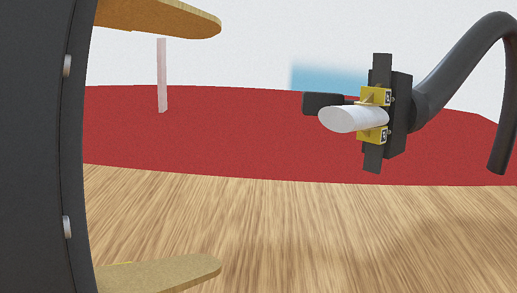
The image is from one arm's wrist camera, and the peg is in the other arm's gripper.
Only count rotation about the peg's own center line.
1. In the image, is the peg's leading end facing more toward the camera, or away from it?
Toward
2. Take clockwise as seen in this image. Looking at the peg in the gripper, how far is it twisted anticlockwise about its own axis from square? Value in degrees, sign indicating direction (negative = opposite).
-7
